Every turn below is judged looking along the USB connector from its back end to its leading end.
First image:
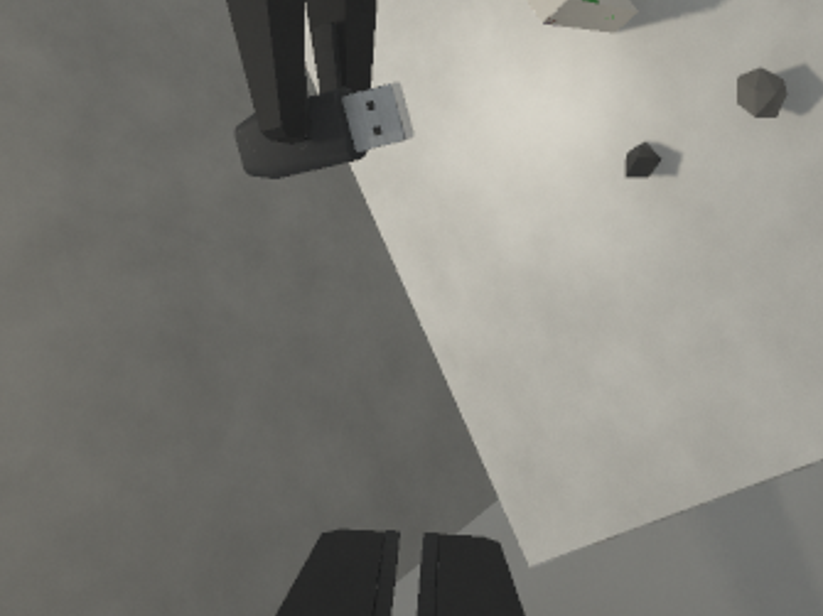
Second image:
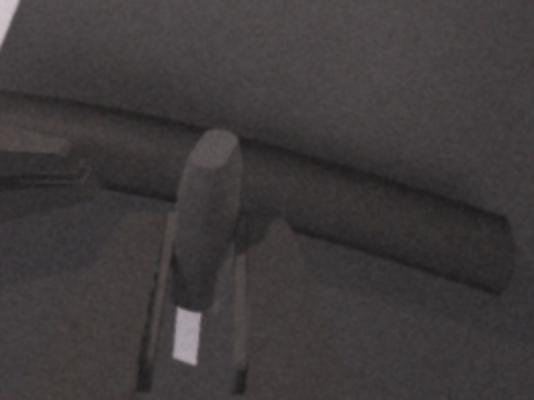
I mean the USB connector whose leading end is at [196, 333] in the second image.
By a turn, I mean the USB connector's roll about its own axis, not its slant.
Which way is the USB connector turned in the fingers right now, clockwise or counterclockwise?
clockwise
